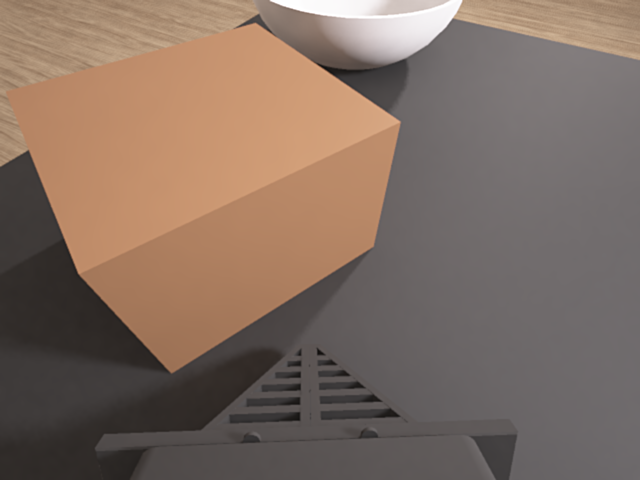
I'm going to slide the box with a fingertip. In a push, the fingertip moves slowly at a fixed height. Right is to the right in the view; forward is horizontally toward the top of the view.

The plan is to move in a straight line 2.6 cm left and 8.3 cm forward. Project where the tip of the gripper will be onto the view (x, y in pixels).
(266, 215)

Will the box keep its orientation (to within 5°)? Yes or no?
No
